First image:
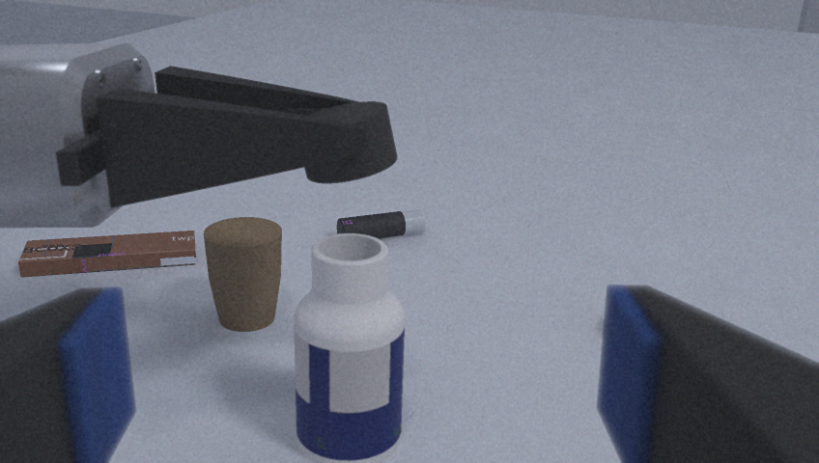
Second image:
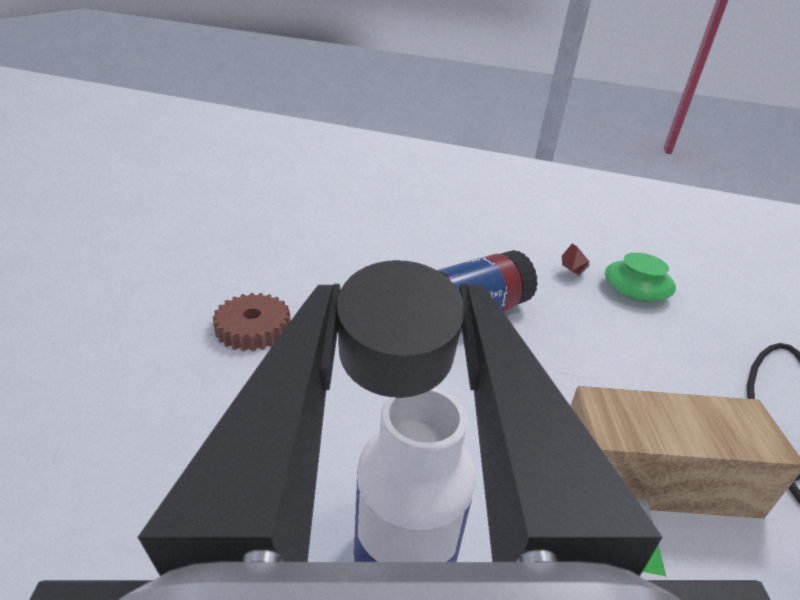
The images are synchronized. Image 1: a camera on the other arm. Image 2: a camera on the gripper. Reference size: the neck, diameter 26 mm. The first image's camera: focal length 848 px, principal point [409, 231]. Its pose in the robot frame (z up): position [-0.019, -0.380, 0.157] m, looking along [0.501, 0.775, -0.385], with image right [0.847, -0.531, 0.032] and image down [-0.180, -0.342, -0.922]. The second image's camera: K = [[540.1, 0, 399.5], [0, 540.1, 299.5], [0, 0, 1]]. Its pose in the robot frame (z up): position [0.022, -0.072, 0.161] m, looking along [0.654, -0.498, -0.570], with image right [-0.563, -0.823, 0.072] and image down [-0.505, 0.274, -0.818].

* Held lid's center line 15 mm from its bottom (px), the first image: [342, 124]

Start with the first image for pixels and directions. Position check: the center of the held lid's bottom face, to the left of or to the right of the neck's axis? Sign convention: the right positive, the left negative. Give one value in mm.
+1
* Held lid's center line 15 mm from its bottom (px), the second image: [400, 312]
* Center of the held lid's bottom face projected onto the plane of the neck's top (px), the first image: [351, 236]
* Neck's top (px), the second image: [424, 414]

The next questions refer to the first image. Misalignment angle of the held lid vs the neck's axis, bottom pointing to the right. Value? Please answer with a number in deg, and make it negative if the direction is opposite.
+13

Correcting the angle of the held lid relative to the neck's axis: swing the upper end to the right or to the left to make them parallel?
Right
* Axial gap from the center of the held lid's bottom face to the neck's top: 25 mm

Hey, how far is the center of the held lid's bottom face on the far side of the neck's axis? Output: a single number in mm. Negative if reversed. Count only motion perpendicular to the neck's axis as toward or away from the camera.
+10

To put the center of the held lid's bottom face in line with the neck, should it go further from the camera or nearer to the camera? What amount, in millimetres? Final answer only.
Nearer, 10 mm

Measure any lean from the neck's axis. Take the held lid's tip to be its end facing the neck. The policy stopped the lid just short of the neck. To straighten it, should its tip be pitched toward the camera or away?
Its tip should be pitched away from the camera.
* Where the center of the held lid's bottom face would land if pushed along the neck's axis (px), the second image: [390, 414]
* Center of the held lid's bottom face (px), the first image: [352, 167]
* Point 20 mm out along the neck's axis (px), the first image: [350, 192]
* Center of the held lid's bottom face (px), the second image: [396, 348]
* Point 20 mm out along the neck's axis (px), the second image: [431, 364]
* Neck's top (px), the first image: [350, 247]

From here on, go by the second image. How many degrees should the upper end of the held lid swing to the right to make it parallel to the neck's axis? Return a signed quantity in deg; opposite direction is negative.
-1

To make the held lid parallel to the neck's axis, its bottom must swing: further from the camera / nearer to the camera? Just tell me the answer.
Nearer

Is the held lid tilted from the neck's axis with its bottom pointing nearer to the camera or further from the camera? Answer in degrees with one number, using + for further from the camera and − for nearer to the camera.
+13
